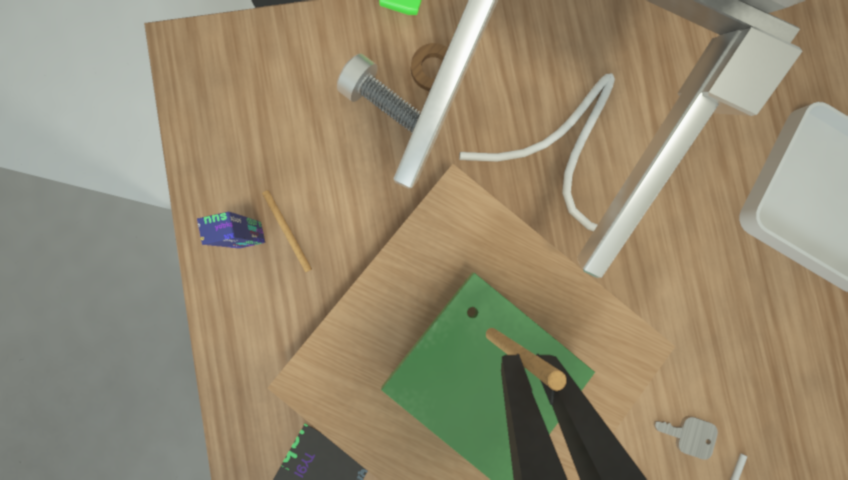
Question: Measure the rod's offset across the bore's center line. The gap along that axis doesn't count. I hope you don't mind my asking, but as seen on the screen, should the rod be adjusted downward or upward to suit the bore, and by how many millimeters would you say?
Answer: Upward, 4 mm
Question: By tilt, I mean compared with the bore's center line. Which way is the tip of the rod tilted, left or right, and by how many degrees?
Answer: Left, 2 degrees
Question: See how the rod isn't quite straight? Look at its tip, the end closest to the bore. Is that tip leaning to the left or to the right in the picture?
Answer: Left
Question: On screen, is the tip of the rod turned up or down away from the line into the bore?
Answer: up
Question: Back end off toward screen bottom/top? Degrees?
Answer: Toward screen bottom, 2°
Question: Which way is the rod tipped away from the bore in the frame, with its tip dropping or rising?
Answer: rising
